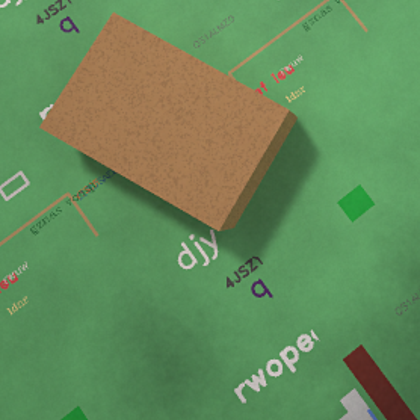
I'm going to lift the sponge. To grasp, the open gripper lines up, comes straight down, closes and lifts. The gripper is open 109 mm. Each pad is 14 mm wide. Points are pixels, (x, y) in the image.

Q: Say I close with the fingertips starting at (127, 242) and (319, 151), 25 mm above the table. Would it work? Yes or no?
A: No
